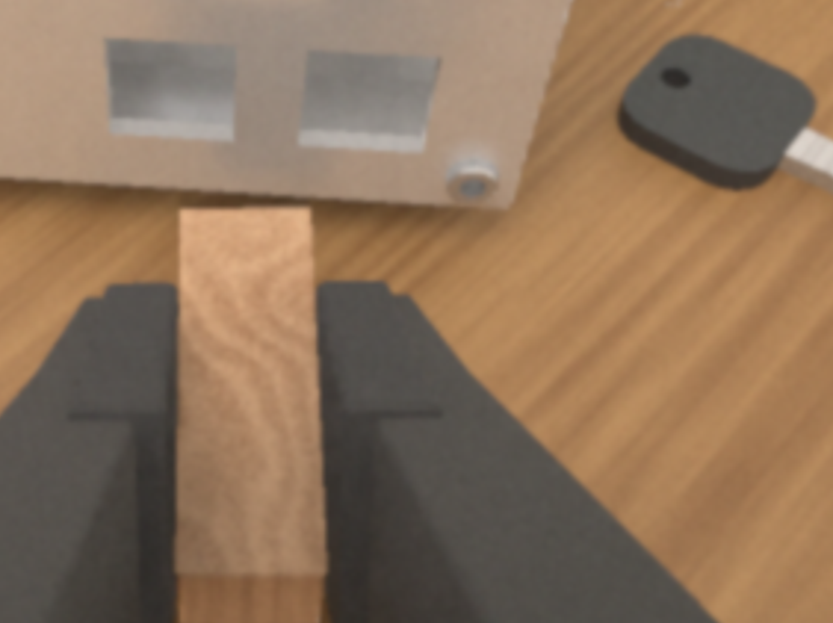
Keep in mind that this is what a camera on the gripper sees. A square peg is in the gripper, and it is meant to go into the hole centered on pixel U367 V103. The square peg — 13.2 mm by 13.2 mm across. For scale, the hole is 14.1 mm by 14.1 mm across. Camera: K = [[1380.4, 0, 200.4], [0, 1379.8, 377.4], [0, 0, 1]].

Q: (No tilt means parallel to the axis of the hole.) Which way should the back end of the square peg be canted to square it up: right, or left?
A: It should be canted left.
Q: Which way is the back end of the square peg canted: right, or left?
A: It's canted right.
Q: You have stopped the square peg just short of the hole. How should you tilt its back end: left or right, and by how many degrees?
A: Left, 4°
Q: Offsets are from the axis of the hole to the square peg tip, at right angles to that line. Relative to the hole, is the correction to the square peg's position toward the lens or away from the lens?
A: Toward the lens
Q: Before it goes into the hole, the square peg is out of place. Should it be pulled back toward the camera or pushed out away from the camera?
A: Pulled back
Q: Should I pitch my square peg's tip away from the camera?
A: Yes.
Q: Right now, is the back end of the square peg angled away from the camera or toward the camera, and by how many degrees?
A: Away from the camera, 5 degrees
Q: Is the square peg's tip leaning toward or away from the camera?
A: It's leaning toward the camera.
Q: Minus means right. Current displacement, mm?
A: 12.6 mm
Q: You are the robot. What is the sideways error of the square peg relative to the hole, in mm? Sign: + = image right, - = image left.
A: -12.6 mm
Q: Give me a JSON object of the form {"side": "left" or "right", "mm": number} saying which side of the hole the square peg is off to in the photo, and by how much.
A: {"side": "left", "mm": 12.6}
